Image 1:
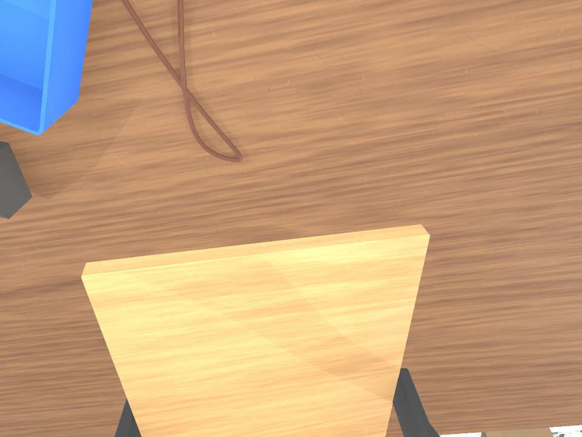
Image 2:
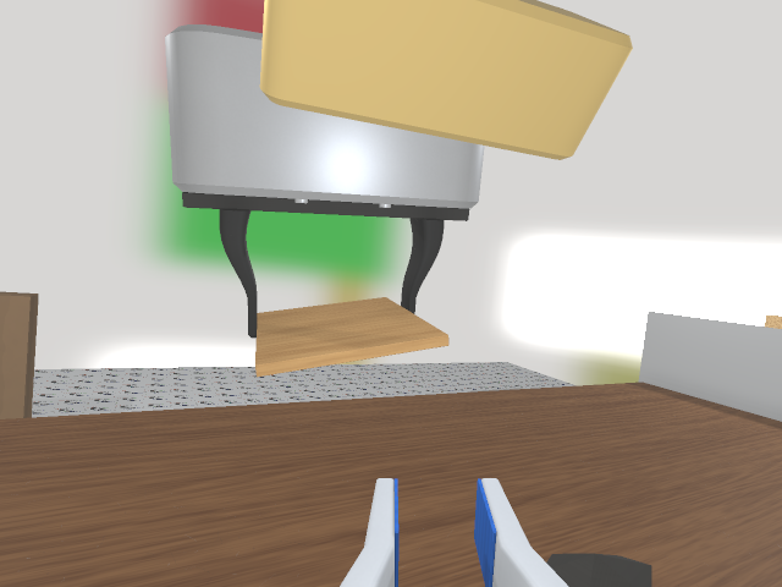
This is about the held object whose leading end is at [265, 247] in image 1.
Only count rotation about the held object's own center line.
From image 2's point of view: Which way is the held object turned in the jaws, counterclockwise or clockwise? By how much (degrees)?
6° counterclockwise

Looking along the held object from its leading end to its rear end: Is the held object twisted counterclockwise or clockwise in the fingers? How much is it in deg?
6° counterclockwise

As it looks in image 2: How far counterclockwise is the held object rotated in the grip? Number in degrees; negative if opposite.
6

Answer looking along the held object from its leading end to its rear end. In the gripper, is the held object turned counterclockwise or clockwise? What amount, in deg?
6° counterclockwise
